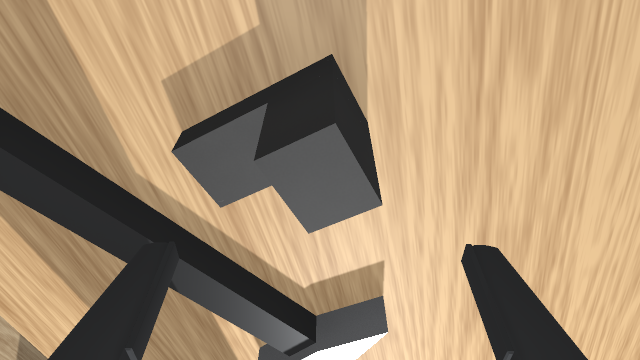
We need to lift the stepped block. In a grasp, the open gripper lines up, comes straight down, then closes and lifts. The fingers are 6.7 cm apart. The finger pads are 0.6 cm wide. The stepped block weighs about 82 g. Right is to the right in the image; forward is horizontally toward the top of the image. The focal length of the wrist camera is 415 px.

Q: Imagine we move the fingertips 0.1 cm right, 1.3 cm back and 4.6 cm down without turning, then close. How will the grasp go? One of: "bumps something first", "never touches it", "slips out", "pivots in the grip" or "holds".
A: holds

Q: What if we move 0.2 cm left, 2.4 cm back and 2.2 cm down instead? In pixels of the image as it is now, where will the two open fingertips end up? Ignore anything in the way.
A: [206, 253] and [421, 254]

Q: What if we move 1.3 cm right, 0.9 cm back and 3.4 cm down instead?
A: [254, 191] and [468, 192]
